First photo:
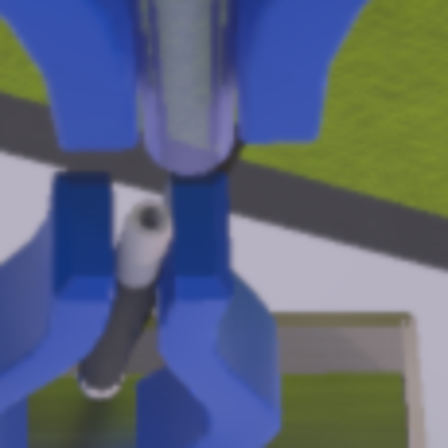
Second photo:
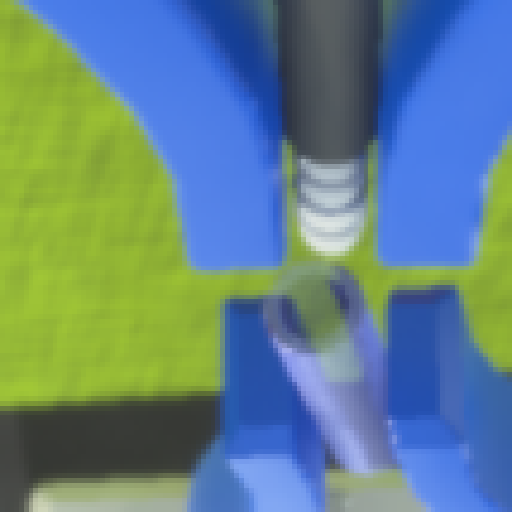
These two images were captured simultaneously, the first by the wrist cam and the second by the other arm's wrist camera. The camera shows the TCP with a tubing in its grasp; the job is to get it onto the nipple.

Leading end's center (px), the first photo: (188, 133)
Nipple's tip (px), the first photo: (150, 217)
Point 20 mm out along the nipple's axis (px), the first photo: (169, 159)
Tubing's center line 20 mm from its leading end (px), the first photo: (185, 55)
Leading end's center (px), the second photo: (313, 307)
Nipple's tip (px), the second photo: (331, 226)
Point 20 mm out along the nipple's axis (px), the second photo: (333, 311)
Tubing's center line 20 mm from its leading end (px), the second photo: (343, 372)
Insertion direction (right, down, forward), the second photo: [-0.02, -0.38, -0.92]
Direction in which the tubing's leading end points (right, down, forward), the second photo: [-0.15, -0.36, -0.92]
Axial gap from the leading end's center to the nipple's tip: 23.3 mm
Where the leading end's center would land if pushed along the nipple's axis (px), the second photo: (310, 207)
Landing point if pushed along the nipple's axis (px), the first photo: (164, 204)
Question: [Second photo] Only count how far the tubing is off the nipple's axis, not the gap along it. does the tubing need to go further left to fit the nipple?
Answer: no
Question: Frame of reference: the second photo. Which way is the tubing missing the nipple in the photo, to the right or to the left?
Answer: It's missing it to the left.
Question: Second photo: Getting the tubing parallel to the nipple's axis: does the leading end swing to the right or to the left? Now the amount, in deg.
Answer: 7 degrees right
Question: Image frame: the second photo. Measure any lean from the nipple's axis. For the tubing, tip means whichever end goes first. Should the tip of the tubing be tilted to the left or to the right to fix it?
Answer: The tip should be tilted to the right.
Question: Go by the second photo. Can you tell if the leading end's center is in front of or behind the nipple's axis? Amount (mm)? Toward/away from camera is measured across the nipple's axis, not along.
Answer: 1.6 mm behind
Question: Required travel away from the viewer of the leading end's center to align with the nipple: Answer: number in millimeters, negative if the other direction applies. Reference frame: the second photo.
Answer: -1.6
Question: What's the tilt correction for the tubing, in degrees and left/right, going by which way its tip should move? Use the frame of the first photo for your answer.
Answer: 7° left
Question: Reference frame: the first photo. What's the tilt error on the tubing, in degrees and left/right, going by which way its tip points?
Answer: 7° right
